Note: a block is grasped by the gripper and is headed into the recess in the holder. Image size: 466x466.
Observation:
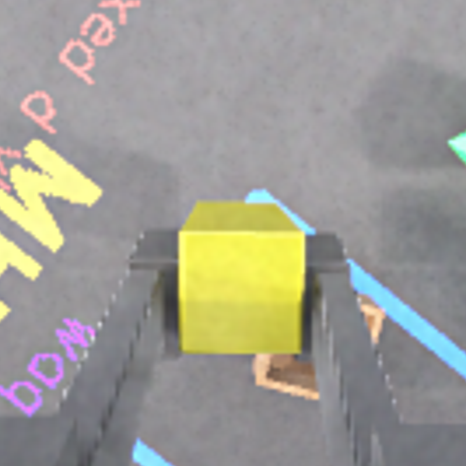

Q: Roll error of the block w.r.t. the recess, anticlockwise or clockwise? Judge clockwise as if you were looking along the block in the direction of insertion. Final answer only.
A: anticlockwise
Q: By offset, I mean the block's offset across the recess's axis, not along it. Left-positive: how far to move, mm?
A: -16.2 mm
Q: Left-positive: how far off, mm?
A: 16.2 mm
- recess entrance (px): [320, 347]
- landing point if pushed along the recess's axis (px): [236, 240]
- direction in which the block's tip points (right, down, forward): [-0.02, -0.11, 0.99]
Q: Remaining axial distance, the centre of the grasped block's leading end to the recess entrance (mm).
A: Unclear when looking along the axis: about 0 to 8 mm. A side view would settle it.
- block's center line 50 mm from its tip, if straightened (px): [235, 280]
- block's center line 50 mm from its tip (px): [240, 282]
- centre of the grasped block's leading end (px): [236, 240]
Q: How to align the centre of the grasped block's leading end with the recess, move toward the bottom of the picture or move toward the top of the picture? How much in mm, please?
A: down, 21.1 mm
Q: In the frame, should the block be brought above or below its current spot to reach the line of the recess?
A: Below
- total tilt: 1°
